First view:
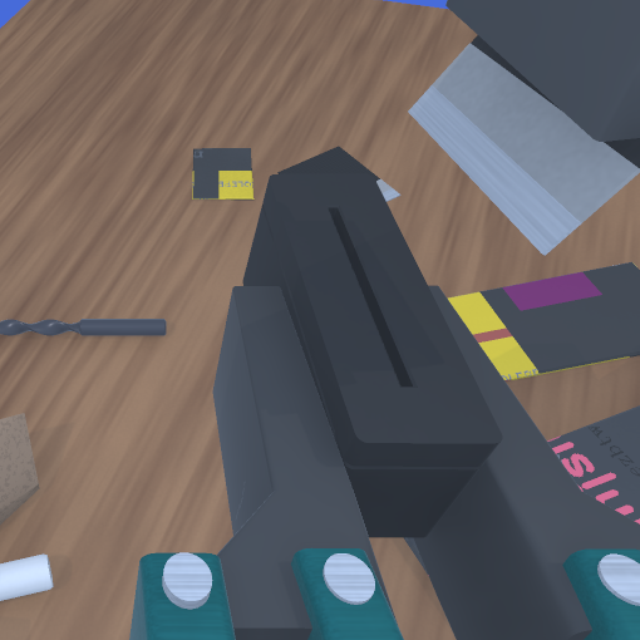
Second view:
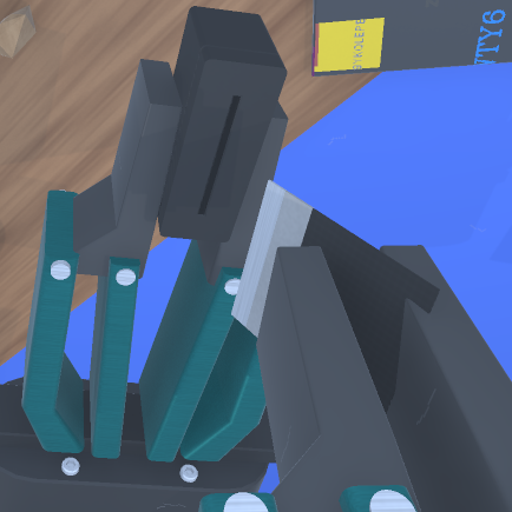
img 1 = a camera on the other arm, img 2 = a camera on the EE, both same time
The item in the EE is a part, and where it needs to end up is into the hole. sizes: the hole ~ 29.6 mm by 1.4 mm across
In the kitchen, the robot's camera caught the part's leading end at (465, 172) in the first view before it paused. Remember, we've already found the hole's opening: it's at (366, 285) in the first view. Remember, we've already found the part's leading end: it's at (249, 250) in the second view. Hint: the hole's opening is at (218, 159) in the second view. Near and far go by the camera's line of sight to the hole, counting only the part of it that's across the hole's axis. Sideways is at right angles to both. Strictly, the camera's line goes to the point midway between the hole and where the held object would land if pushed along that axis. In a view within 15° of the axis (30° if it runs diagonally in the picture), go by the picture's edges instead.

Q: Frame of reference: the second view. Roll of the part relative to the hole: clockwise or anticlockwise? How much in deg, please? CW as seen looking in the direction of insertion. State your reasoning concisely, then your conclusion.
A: Across its leading end, its midline runs from (232, 310) to (268, 183)
Matched to the hole, that would run from (235, 309) to (265, 184)
So it's rolled about 3° clockwise
Answer: Clockwise, 3°
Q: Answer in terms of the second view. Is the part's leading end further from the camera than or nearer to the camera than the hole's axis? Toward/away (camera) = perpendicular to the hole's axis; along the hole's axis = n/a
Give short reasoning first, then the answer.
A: The second view: leading end at (249, 250), hole at (218, 159)
The first view: leading end at (465, 172), hole at (366, 285)
Let g be the gap along the axis, d the offset away from the second view's camera, and s the offset to the right in the second view
s ≈ 1.2 mm
In the second view it looks 17.1 mm out along the axis: 0.61 g + 0.79 d - 0.01 s = 17.1
In the first view it looks 14.9 mm out along the axis: 0.71 g - 0.36 d + 0.6 s = 14.9
Solving: g = 22.2 mm, d = 4.5 mm
Answer: Further
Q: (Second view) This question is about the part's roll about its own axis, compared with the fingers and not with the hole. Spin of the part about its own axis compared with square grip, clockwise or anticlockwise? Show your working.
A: Across its leading end, its midline runs from (232, 310) to (268, 183)
Square in the fingers, that would run from (241, 307) to (258, 186)
So it's rolled about 9° clockwise
Answer: Clockwise
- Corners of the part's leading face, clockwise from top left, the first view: (410, 114), (413, 116), (540, 250), (536, 248)
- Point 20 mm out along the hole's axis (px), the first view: (417, 166)
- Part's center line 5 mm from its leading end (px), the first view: (502, 135)
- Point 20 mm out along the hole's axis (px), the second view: (235, 226)
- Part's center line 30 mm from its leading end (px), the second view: (388, 357)
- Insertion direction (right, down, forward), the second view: [-0.02, -0.60, 0.80]
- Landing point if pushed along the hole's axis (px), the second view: (228, 175)
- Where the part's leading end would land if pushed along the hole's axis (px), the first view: (400, 307)
